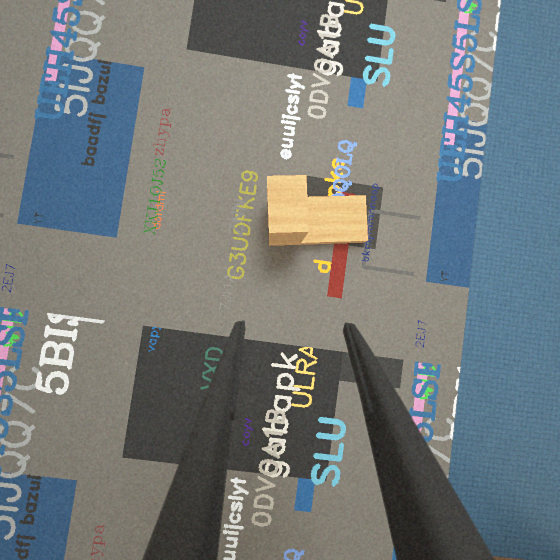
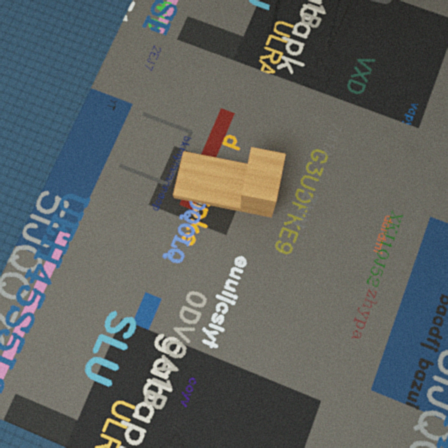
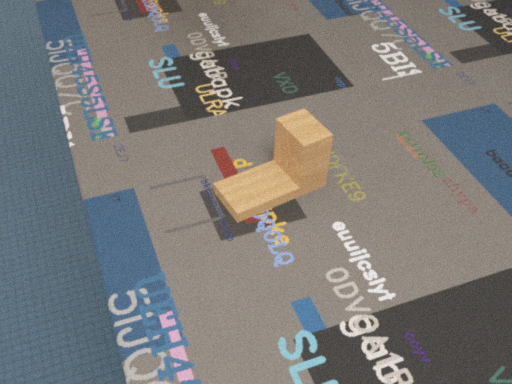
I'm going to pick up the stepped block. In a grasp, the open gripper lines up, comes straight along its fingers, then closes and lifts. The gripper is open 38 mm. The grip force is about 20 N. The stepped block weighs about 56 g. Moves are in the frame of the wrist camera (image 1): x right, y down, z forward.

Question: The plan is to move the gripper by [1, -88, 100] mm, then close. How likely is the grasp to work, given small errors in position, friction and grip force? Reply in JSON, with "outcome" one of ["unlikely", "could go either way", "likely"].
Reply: {"outcome": "likely"}

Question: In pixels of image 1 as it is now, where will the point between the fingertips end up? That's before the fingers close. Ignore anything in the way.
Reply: [288, 187]

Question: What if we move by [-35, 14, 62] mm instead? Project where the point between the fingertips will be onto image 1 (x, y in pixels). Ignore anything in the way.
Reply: [232, 331]

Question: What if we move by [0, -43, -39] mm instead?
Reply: [303, 174]

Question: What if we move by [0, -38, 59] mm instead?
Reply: [289, 246]

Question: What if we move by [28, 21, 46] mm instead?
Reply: [341, 349]
